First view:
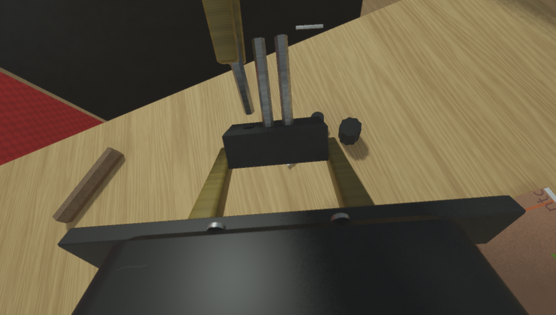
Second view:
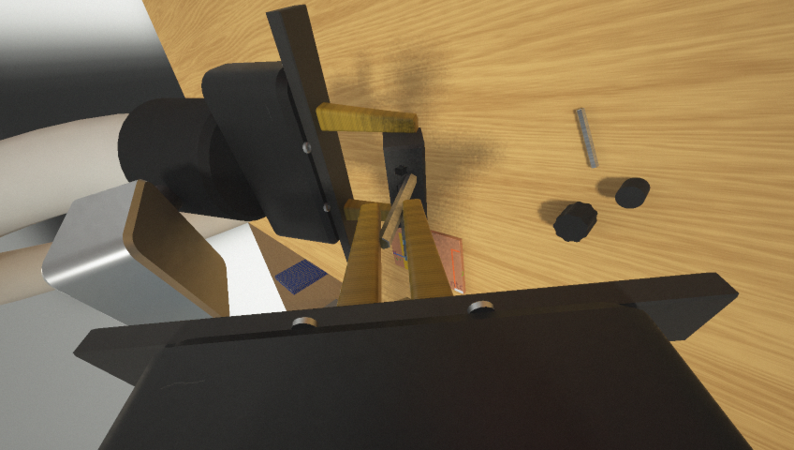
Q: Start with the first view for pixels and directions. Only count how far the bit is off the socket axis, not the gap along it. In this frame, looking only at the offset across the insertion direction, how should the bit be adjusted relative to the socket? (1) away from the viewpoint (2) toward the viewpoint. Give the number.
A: 2
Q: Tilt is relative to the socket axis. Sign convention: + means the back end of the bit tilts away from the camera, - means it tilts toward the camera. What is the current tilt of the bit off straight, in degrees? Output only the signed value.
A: -17
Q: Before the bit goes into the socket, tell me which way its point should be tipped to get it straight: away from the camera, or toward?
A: Toward
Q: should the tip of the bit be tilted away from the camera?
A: no
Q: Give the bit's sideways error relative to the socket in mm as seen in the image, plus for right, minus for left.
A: +1 mm
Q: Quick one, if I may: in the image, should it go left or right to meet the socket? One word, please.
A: left
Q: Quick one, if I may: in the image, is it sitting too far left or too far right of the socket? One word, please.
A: right
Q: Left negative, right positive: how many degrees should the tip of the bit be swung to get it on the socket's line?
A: -6°
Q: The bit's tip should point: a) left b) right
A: a
